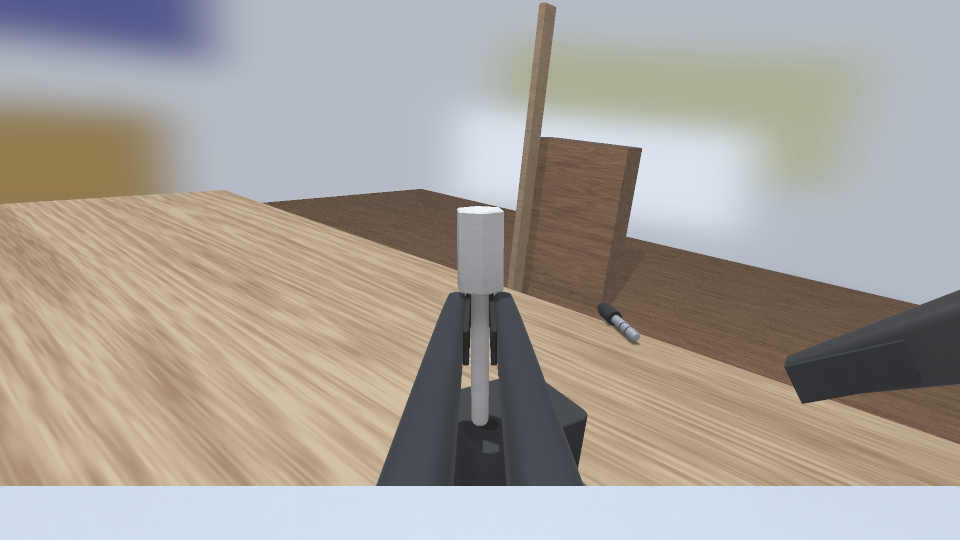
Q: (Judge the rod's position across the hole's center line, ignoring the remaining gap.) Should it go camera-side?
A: No.
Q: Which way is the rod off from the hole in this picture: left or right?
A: left
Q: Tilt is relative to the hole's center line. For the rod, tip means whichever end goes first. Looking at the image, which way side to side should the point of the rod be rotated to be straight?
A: Left
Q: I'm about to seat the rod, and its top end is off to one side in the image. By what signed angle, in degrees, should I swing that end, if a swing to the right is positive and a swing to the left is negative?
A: 5°
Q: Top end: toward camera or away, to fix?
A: toward
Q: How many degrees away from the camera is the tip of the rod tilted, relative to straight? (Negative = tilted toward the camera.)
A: -3°
